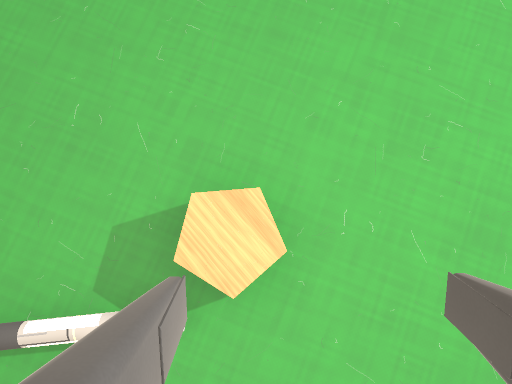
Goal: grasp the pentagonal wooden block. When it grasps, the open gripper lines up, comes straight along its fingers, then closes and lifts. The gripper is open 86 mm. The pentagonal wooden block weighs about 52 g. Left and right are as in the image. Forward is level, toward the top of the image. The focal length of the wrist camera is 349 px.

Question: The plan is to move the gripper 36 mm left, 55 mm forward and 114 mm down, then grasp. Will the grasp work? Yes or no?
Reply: Yes
